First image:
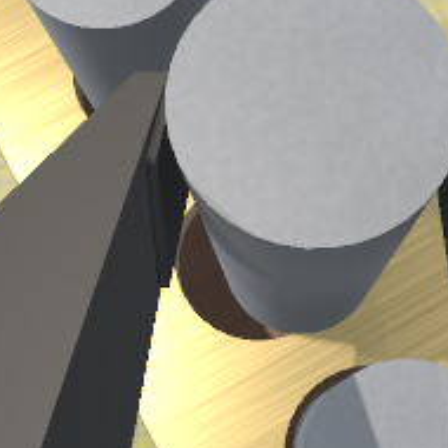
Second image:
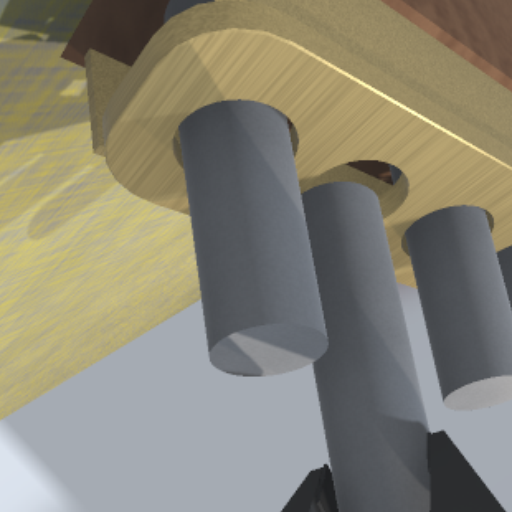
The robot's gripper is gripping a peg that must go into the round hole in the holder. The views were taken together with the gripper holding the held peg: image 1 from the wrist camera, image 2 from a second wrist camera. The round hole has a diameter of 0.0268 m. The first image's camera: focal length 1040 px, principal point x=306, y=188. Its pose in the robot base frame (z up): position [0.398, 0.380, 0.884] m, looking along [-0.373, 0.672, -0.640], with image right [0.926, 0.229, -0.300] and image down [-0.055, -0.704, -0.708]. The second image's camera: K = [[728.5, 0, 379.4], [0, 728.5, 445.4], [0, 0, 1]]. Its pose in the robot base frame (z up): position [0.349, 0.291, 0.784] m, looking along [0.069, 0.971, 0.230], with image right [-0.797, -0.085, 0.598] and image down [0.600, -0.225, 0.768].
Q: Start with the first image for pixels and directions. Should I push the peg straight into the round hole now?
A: Not yet. Shift the peg 6.4 mm to the left. Then guide it straight in.
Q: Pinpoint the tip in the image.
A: x=300, y=258
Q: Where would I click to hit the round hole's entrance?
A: x=259, y=255
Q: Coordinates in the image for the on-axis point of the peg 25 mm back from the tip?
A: x=302, y=230
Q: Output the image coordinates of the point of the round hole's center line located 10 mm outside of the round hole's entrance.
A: x=257, y=244
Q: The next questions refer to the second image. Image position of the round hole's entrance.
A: x=356, y=196
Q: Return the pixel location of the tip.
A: x=333, y=212
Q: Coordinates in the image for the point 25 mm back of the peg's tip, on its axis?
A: x=351, y=301
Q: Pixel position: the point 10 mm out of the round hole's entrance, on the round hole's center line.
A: x=363, y=231
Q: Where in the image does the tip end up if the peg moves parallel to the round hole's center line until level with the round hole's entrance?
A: x=331, y=203
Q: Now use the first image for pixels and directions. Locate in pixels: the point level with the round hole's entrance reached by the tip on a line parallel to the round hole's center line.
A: x=299, y=261
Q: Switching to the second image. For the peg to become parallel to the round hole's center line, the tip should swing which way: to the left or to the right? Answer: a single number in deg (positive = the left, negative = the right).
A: 0
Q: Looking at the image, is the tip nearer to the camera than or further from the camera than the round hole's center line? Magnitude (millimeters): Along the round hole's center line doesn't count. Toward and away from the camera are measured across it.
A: 0.5 mm further
